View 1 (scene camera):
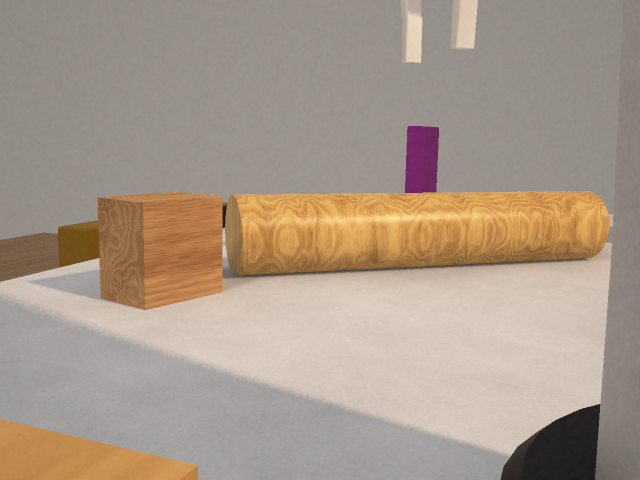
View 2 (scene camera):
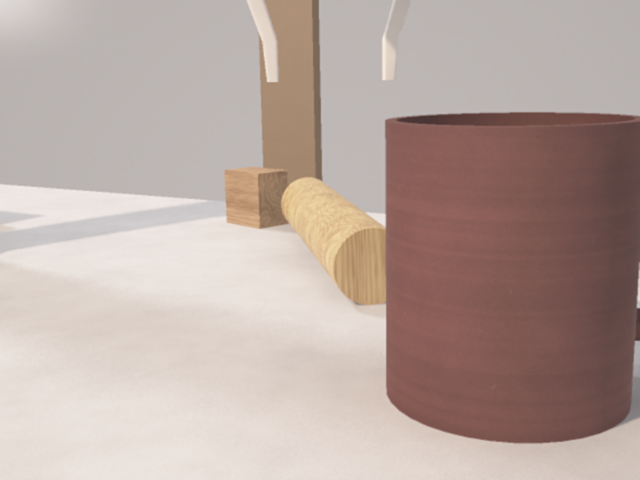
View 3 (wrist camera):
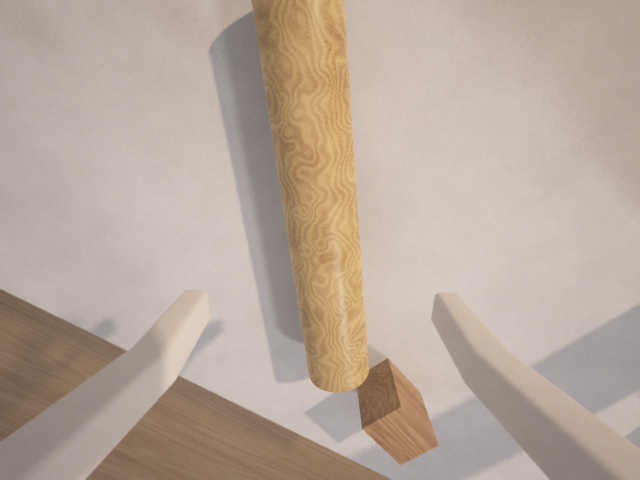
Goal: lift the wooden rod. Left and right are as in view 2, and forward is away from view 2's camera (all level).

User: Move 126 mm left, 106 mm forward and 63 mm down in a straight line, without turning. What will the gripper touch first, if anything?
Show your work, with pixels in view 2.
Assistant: Path of the gripper's tip: (331, 80) to (152, 174)
Height above the table: 104 mm to 40 mm
Nothing is in the way.
Answer: Nothing
